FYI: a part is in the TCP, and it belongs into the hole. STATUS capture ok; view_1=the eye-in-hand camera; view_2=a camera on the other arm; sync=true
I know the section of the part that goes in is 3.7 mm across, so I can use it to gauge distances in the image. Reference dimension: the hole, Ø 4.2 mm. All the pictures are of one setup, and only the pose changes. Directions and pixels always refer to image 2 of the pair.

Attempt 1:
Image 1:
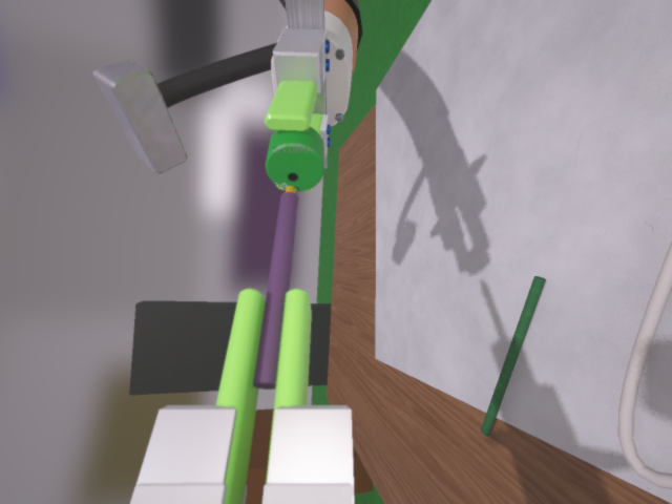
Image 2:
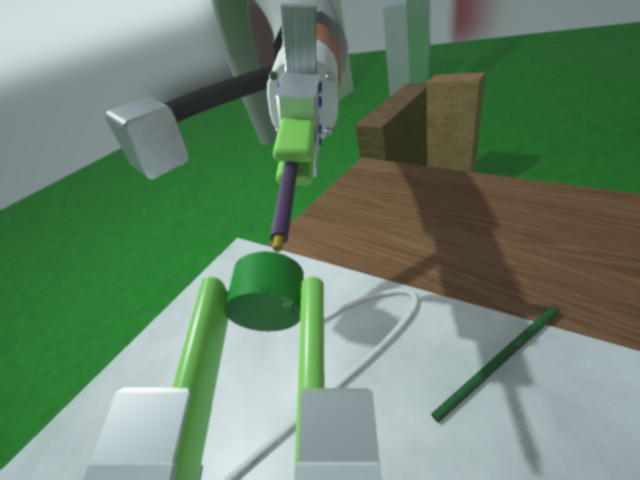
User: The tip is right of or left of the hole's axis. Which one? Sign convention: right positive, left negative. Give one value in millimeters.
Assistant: -1.6
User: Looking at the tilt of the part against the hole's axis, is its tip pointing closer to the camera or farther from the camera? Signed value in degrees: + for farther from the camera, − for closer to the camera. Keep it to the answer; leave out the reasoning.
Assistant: 1
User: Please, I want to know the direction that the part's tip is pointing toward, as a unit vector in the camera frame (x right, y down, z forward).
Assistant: [-0.03, 0.75, -0.67]
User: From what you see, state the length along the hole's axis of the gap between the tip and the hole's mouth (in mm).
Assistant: 9.6

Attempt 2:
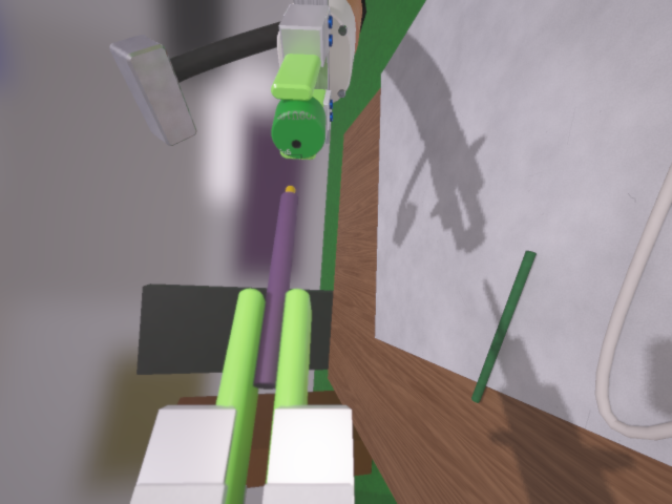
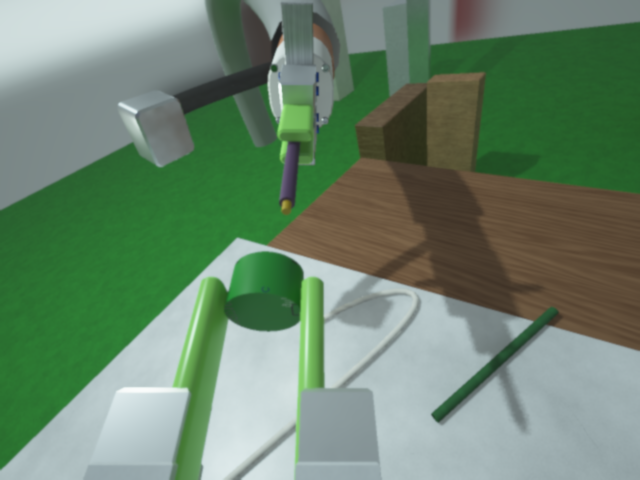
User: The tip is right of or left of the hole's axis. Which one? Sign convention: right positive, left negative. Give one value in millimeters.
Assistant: 0.0
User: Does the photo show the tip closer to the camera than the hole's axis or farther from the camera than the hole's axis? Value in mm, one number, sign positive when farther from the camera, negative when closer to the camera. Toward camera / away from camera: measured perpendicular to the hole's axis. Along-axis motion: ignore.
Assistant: 0.0
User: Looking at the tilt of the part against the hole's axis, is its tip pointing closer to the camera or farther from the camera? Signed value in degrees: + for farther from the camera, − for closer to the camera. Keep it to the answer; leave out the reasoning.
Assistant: 0
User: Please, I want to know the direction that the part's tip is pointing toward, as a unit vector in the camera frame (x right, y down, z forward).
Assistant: [0.00, 0.73, -0.68]
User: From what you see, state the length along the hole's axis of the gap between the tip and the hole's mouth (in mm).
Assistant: 29.9

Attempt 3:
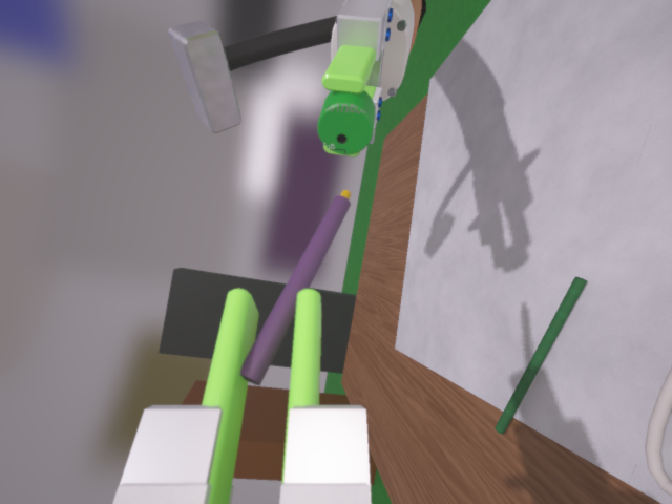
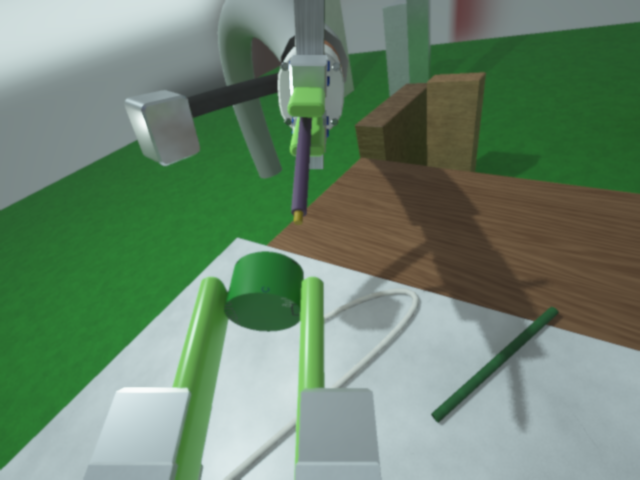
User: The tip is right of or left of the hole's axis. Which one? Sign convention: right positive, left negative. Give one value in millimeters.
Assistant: 5.4
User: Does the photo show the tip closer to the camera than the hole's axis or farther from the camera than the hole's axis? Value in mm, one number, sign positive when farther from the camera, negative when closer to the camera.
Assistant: 4.9
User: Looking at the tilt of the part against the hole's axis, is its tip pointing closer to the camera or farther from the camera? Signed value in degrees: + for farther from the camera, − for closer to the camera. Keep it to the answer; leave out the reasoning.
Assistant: 14
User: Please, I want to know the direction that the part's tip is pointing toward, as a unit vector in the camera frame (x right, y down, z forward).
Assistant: [-0.03, 0.87, -0.49]
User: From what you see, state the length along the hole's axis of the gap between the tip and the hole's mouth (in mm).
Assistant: 29.0
